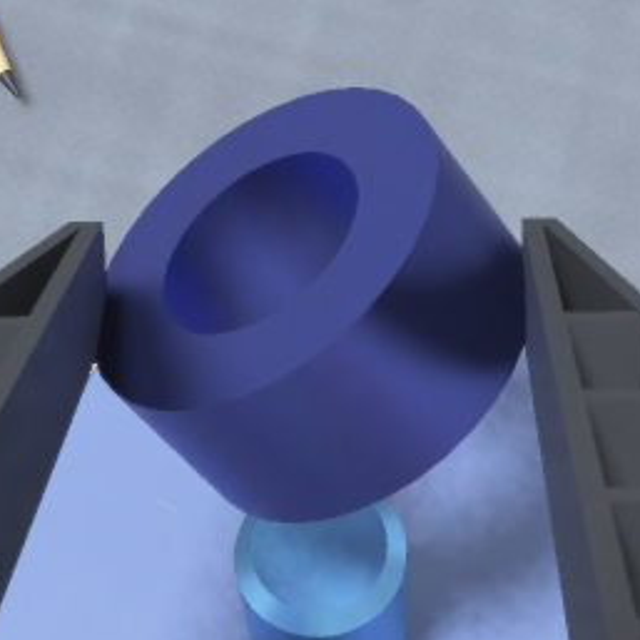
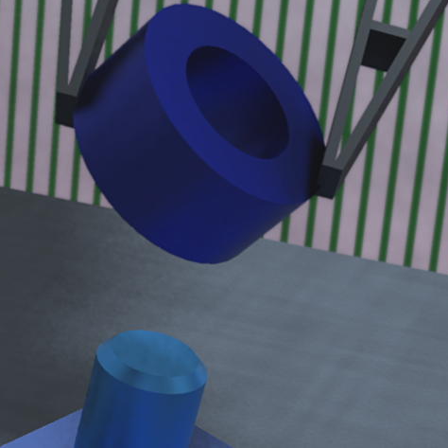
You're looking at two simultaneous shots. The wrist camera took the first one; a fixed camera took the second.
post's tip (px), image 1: x=319, y=546
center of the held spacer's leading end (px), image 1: x=362, y=358
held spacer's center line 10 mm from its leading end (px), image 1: x=305, y=293
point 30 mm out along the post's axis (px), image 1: x=304, y=425
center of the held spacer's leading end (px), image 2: x=164, y=164
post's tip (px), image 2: x=154, y=353
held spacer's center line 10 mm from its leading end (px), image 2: x=205, y=129
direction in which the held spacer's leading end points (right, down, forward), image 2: [-0.63, 0.53, 0.56]
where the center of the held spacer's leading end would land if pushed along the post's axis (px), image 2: x=117, y=356
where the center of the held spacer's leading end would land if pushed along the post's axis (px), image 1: x=371, y=507
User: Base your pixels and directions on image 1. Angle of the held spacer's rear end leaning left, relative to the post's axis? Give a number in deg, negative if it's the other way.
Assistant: 28.5
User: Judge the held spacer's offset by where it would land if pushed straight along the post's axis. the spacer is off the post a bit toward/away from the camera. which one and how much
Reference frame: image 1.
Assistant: away, 4.0 mm
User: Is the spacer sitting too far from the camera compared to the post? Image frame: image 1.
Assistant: Yes
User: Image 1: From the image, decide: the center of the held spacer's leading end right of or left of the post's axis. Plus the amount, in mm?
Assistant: 6.0 mm right
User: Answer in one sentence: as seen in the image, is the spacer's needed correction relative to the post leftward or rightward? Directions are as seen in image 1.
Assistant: Its needed correction is leftward.
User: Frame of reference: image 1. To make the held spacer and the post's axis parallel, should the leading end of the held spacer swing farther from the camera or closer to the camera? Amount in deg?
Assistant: 18.0° farther
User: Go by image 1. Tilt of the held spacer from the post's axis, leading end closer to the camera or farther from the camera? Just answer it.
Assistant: closer
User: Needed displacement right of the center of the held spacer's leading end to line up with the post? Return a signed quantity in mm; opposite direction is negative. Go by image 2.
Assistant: 5.8
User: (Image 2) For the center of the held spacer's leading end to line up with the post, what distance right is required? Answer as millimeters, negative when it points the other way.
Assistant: 5.8
